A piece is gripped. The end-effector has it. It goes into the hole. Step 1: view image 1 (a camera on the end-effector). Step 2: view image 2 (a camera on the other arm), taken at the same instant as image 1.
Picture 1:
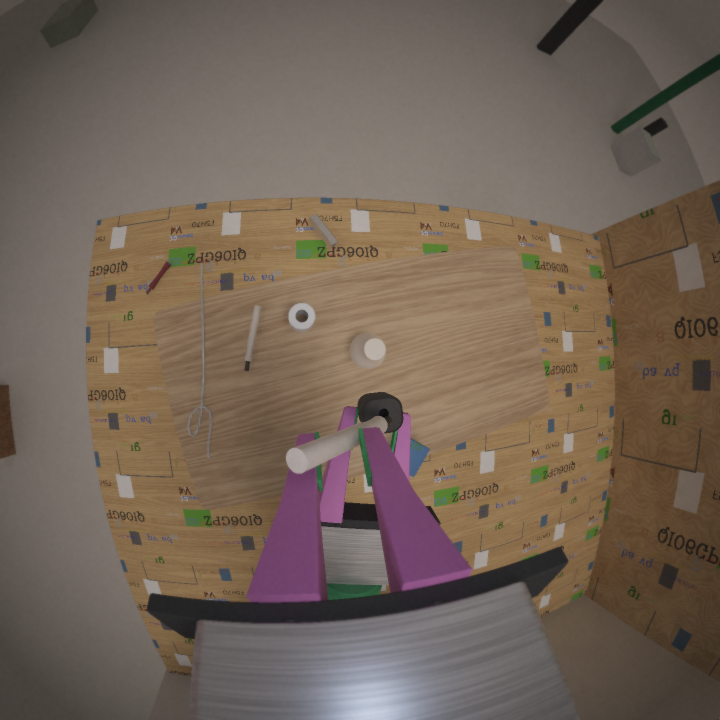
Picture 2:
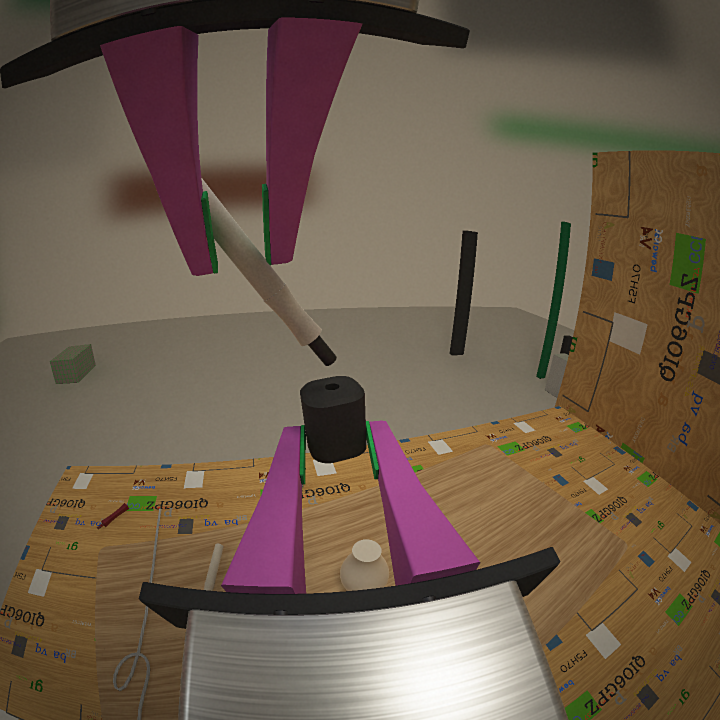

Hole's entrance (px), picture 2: [332, 386]
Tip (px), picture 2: [331, 361]
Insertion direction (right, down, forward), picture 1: [-0.10, 0.01, 1.00]

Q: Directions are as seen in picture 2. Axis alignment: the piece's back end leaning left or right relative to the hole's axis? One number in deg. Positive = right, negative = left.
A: -32

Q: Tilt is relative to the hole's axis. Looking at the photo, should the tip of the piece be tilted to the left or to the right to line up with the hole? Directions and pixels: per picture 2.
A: To the left.
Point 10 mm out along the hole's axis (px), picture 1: [387, 416]
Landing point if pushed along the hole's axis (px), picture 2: [333, 389]

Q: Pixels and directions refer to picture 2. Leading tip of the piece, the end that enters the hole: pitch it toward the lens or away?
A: Toward the lens

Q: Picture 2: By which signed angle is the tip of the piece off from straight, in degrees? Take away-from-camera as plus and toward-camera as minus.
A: +6°
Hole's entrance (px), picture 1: [383, 413]
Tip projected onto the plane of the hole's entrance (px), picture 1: [384, 417]
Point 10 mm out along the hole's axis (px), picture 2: [330, 362]
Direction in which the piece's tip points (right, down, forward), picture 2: [0.54, 0.70, 0.46]
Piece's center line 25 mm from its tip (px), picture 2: [287, 308]
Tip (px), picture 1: [387, 420]
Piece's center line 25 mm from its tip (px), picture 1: [367, 430]
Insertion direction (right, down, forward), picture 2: [0.04, 0.92, 0.39]

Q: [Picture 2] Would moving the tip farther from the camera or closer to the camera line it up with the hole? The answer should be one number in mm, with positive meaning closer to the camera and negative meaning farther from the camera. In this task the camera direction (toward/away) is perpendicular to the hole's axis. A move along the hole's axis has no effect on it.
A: -2.2

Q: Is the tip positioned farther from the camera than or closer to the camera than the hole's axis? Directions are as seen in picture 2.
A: Closer

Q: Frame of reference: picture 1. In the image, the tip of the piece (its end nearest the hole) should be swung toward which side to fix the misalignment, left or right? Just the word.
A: left

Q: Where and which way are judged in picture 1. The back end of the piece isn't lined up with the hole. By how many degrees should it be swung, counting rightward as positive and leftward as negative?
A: +32°
